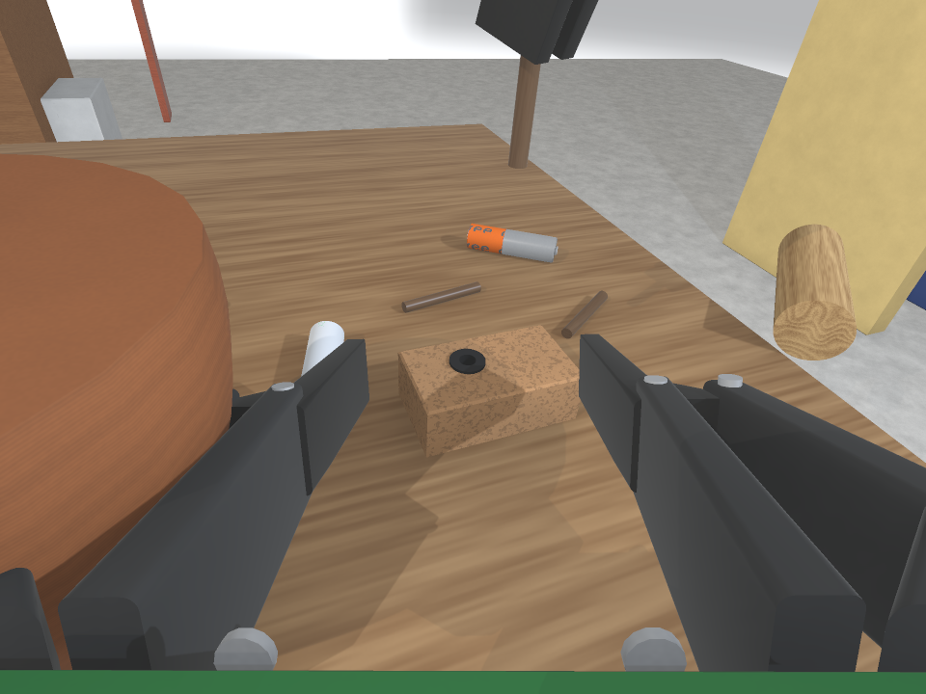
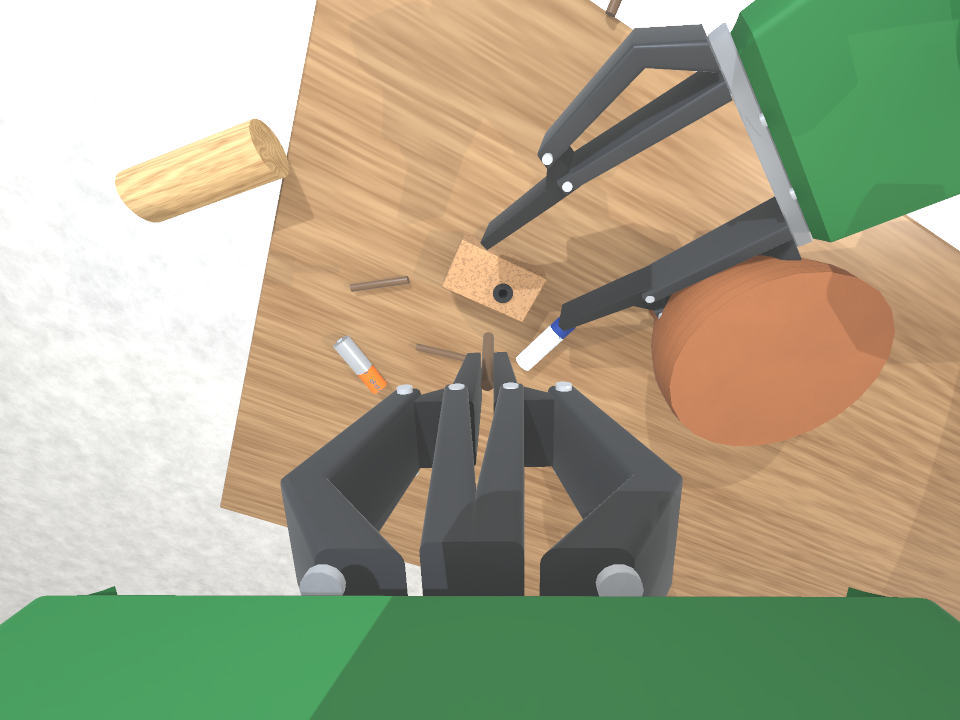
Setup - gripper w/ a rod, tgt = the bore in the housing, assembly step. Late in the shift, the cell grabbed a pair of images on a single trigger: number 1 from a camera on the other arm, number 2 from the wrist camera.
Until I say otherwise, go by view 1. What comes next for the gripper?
Move the rod 9 mm to the left and 4 mm toward the viewer. Then guide it straight in.
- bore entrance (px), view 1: (467, 359)
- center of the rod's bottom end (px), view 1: (517, 165)
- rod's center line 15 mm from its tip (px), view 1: (524, 110)
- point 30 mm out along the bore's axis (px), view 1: (473, 289)
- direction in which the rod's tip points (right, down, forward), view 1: [-0.06, 0.79, 0.61]
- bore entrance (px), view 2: (502, 293)
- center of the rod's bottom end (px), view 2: (488, 336)
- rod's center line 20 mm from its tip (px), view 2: (487, 357)
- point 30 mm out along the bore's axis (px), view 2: (503, 312)
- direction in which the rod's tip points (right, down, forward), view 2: [0.03, -0.52, 0.85]
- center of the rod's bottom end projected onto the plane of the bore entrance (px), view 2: (489, 286)
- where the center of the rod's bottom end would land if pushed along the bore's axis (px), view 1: (493, 356)
